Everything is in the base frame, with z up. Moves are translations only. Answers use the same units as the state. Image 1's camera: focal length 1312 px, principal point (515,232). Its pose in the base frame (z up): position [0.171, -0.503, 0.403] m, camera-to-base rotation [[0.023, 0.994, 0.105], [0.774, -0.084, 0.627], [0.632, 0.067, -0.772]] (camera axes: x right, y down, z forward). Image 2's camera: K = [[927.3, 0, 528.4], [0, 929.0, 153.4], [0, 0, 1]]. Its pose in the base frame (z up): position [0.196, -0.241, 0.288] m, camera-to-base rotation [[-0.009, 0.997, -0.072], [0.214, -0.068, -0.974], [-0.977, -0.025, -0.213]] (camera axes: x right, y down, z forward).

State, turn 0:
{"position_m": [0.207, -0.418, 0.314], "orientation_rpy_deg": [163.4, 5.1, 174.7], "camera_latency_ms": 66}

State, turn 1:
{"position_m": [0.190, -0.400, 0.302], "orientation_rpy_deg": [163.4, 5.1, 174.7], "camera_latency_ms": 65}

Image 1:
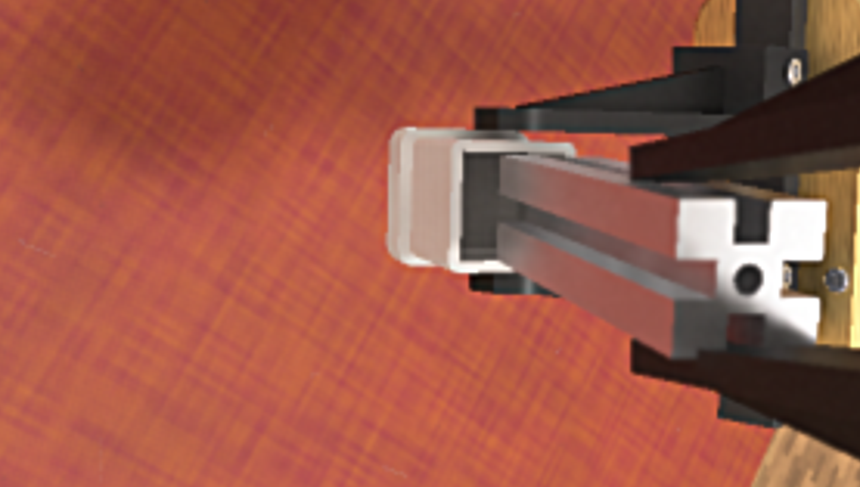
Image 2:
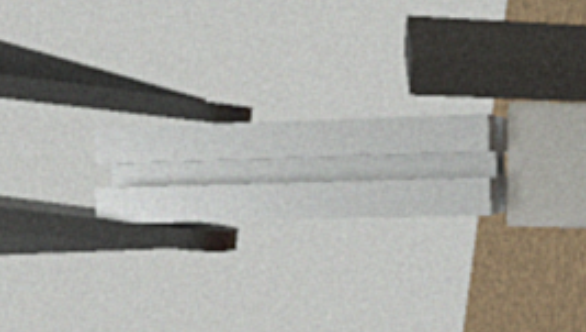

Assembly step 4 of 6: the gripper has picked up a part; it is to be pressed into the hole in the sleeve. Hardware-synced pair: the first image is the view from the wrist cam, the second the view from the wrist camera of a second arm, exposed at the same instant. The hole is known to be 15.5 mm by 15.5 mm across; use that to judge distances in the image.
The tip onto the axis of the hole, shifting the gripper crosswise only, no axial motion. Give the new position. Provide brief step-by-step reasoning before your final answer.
Now at [0.190, -0.400, 0.302]
Move by [0.000, -0.005, -0.002]
x: 0.190 + 0.000 = 0.190
y: -0.400 - 0.005 = -0.405
z: 0.302 - 0.002 = 0.300
Answer: [0.190, -0.405, 0.300]
